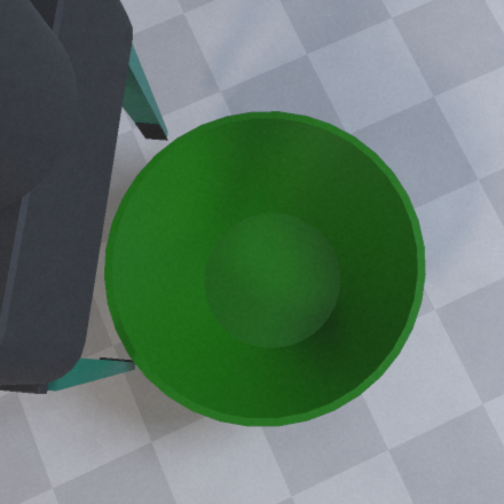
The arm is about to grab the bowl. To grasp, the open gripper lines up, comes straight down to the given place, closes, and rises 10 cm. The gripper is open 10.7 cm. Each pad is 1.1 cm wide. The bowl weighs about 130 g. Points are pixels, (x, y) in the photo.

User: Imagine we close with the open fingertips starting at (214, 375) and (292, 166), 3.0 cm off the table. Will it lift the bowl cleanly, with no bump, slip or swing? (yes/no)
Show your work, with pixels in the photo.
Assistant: Way in: a finger hits the bowl at (195, 380).
Answer: no
